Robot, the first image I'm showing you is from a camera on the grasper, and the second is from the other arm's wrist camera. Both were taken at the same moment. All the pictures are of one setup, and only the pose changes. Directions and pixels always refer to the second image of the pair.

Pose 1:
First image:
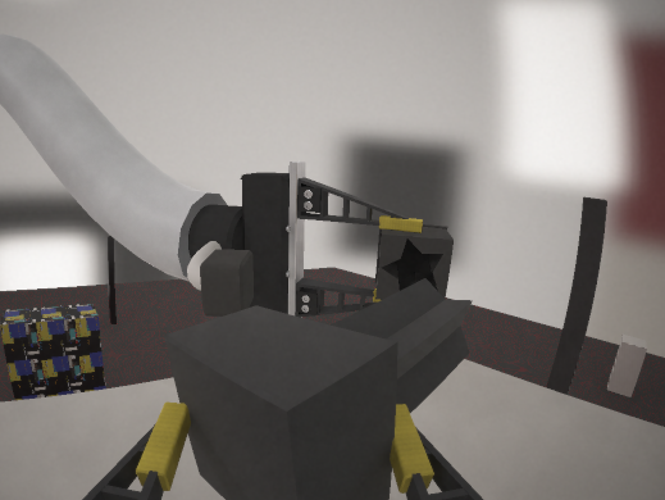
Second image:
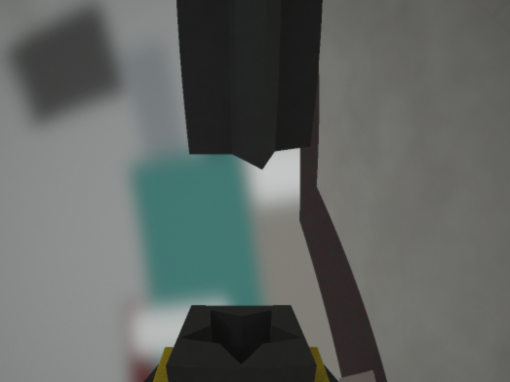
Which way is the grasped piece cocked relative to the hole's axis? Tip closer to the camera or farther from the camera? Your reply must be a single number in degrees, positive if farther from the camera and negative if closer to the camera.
+33
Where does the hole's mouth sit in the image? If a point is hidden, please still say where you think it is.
[241, 330]
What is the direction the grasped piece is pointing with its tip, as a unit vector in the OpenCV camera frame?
[0.01, 0.74, 0.68]
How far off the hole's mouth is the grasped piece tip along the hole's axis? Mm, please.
67 mm

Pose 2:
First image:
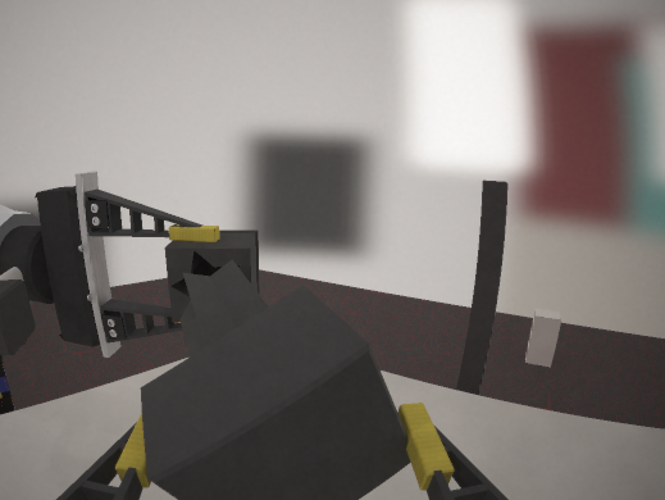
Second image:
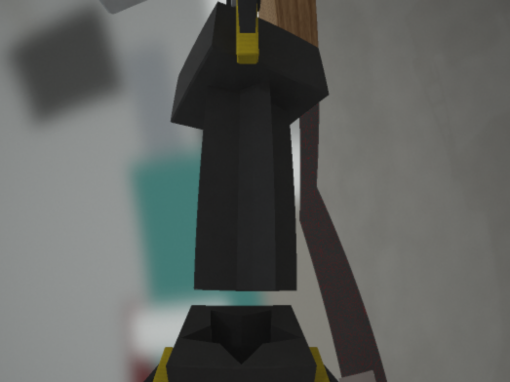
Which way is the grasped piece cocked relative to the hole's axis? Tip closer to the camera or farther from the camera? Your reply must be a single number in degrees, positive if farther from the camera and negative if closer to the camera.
-21
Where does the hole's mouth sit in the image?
[241, 330]
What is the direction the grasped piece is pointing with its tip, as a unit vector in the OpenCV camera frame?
[-0.02, 0.98, -0.20]
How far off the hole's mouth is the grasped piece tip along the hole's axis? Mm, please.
13 mm
